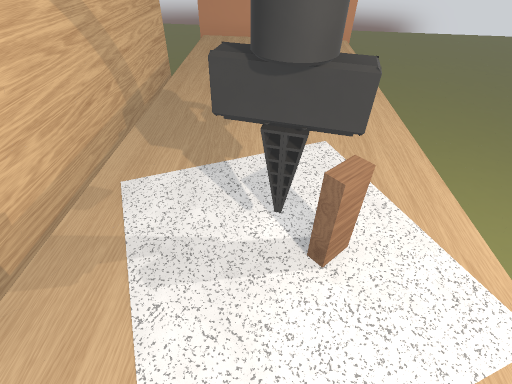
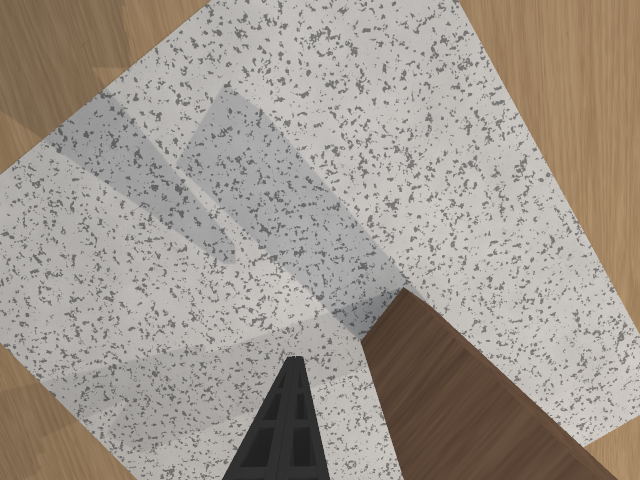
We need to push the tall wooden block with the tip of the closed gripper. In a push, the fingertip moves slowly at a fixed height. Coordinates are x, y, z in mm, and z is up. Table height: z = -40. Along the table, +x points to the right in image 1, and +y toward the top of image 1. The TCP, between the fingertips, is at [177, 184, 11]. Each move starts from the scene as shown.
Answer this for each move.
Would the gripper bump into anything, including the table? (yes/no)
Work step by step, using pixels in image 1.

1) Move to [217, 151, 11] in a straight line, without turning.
Path of the gripper's tip: [278, 209] to [317, 230]
Height above the table: 51 mm to 51 mm
After 29 mm, a finger hits the tall wooden block at [324, 172].
Answer: yes

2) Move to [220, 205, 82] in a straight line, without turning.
Path of the gripper's tip: [278, 209] to [322, 147]
Height above the table: 51 mm to 122 mm
Nothing is in the way.
Answer: no

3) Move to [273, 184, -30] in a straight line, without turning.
Path of the gripper's tip: [278, 209] to [351, 233]
Height above the table: 51 mm to 10 mm
After 36 mm, a finger hits the tall wooden block at [333, 167].
Answer: yes

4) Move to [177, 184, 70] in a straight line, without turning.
Path of the gripper's tip: [278, 209] to [282, 167]
Height above the table: 51 mm to 110 mm
Nothing is in the way.
Answer: no

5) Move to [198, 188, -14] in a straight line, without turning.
Path of the gripper's tip: [278, 209] to [293, 221]
Height above the table: 51 mm to 26 mm
Nothing is in the way.
Answer: no
